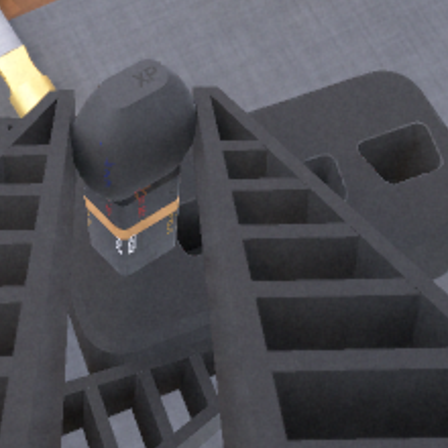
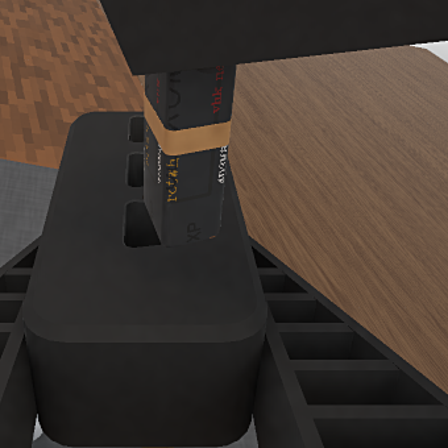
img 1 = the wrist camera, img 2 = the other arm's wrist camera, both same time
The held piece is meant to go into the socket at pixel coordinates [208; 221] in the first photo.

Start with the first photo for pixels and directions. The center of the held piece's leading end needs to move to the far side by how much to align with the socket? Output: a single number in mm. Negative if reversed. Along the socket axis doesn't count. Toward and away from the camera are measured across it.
9.5
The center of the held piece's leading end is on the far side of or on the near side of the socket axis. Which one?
near side
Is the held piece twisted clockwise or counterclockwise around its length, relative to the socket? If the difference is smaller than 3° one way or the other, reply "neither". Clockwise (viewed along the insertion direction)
counterclockwise
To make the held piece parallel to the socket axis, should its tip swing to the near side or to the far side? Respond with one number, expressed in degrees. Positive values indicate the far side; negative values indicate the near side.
-1
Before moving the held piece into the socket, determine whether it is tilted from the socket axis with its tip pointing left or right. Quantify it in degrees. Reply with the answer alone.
0°
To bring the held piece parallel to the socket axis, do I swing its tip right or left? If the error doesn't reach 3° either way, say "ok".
ok
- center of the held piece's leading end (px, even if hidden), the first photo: [136, 241]
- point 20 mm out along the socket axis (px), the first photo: [215, 164]
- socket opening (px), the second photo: [153, 222]
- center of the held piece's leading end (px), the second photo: [181, 219]
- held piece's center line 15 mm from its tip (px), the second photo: [186, 122]
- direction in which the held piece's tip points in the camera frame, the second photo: [-0.01, 0.84, 0.54]
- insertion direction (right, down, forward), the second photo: [0.00, 0.84, 0.54]
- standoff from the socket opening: 10.2 mm
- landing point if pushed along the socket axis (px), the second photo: [178, 275]
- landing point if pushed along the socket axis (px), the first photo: [137, 268]
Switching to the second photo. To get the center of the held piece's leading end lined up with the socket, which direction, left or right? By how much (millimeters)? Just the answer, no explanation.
left, 4.3 mm
